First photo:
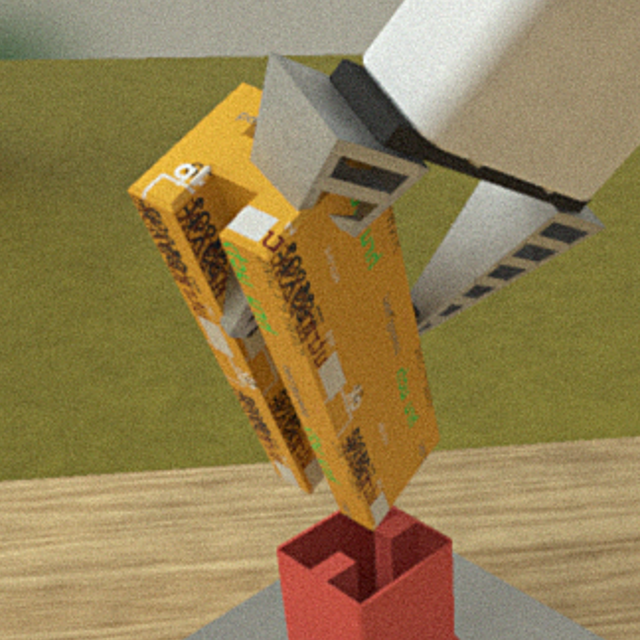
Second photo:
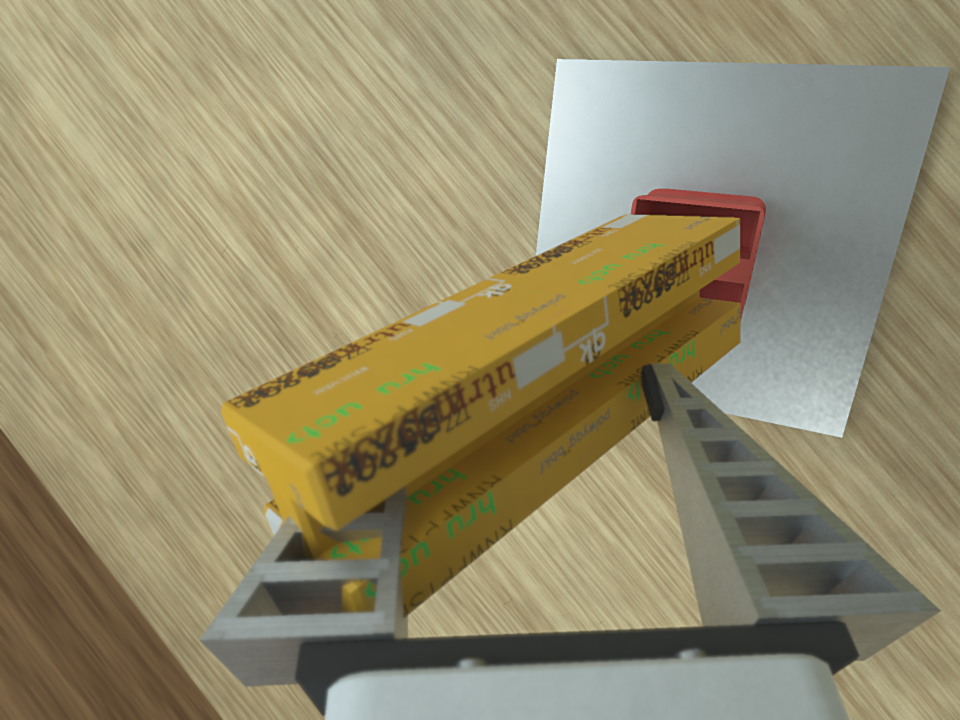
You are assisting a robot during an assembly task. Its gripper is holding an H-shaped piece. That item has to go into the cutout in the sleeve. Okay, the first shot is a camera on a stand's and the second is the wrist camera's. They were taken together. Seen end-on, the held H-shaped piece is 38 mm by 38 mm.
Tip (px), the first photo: [360, 459]
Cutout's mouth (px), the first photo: [365, 545]
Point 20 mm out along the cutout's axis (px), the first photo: [361, 498]
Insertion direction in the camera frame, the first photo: [-0.01, 0.88, 0.48]
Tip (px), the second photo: [682, 275]
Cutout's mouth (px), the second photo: [685, 263]
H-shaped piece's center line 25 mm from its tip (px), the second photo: [636, 304]
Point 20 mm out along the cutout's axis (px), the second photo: [680, 270]
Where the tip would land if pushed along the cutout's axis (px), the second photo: [691, 262]
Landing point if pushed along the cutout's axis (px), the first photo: [367, 542]

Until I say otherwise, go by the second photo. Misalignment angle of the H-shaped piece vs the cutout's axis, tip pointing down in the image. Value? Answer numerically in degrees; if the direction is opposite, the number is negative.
-14

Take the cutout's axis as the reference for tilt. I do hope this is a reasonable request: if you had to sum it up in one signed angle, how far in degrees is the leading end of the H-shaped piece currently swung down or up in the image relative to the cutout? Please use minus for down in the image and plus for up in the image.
+14°

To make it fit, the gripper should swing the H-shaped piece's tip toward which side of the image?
Left

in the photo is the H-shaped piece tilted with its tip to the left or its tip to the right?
right

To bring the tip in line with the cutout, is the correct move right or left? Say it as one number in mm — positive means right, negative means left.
-1.8

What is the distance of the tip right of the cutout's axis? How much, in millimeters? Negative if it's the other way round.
1.8

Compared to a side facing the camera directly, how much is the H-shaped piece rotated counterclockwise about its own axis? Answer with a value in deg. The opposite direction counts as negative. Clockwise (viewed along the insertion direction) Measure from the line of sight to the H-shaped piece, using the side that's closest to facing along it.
-34

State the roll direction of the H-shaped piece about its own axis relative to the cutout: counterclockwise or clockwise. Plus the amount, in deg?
9° counterclockwise

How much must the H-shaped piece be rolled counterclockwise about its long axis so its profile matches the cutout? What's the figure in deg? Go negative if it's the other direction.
-9

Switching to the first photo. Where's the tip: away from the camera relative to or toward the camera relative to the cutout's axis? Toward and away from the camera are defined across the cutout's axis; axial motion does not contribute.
Away

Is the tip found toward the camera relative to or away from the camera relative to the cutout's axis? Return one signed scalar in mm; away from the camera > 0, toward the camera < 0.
1.6

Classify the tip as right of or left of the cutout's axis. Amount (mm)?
0.9 mm right

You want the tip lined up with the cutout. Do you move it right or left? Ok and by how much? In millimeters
0.9 mm left
